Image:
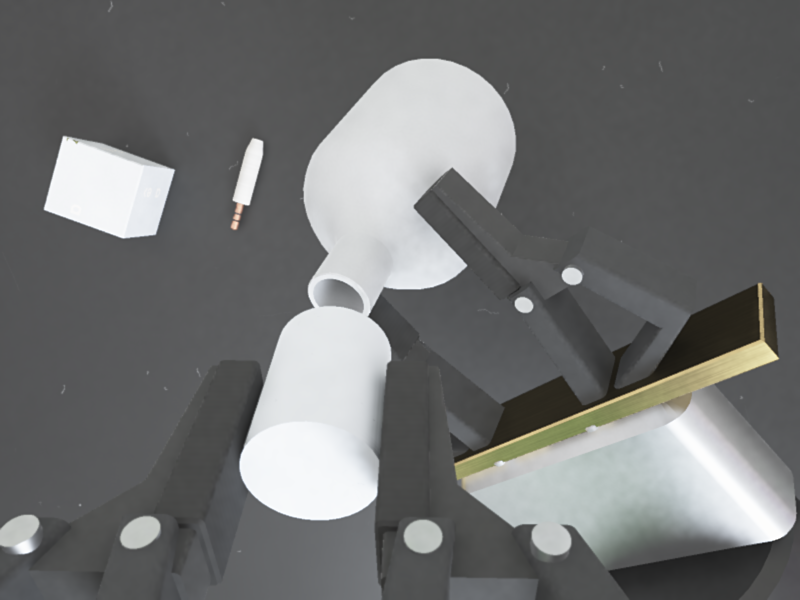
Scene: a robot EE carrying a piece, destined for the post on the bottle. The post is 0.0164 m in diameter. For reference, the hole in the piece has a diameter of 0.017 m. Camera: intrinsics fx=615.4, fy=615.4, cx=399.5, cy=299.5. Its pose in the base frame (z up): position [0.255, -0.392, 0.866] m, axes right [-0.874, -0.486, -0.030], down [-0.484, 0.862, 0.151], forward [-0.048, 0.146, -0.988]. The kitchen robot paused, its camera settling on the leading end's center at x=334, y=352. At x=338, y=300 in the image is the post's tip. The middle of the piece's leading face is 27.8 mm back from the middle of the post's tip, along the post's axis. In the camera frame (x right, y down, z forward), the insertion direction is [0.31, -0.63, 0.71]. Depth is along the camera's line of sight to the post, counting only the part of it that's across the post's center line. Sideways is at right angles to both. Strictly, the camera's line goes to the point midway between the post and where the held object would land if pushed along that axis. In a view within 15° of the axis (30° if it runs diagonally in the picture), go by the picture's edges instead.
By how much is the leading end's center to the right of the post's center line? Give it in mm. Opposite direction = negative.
5.0
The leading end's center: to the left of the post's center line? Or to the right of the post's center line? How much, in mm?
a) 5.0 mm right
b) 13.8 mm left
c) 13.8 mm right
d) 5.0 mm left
a
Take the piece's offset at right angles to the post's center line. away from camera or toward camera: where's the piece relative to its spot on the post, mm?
toward camera, 17.2 mm
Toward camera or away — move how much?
17.2 mm away from the camera.
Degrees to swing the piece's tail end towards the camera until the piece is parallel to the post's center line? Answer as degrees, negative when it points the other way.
-15
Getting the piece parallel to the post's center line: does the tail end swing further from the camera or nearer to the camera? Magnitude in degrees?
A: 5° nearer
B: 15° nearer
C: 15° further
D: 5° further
C
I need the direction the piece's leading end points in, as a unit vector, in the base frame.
[0.20, -0.36, -0.91]
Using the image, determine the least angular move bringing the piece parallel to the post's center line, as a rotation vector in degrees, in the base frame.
[-15, 9, -7]
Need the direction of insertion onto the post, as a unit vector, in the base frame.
[0.00, -0.60, -0.80]
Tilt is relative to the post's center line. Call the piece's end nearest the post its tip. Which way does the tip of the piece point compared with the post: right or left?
Left
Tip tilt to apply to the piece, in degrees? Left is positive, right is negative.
-11°
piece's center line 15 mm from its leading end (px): x=324, y=406
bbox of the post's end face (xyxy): [307, 273, 369, 325]
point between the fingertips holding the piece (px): x=326, y=390
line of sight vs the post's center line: 48°
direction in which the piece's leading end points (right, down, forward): [0.03, -0.55, 0.84]
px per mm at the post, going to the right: 4.1
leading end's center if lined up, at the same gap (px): x=288, y=383
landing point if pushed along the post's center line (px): x=382, y=266
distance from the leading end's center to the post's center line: 17.9 mm
